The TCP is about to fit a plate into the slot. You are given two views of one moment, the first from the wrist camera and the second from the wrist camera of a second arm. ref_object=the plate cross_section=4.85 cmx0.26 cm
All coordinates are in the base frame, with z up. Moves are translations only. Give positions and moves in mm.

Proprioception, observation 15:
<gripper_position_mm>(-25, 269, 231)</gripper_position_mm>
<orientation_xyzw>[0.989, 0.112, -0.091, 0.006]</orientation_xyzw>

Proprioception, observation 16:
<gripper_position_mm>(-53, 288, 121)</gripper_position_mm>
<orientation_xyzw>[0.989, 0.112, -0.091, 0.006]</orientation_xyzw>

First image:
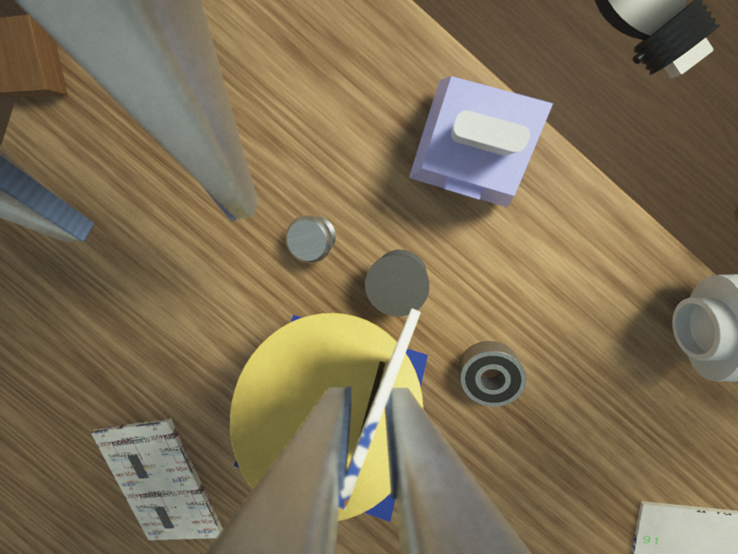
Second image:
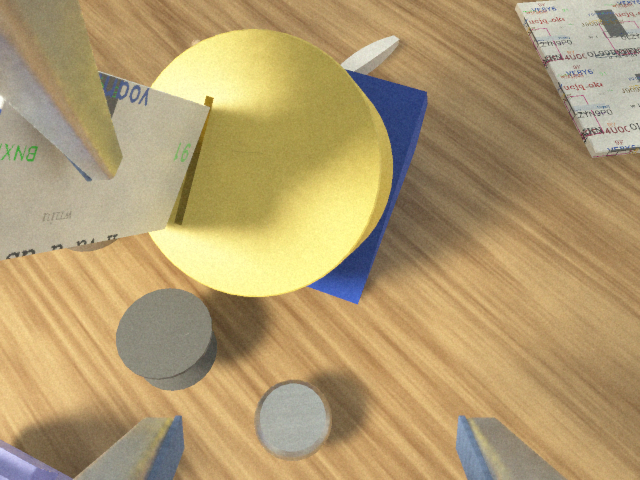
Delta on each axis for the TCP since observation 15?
(-28, 19, -110)

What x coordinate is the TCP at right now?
-53
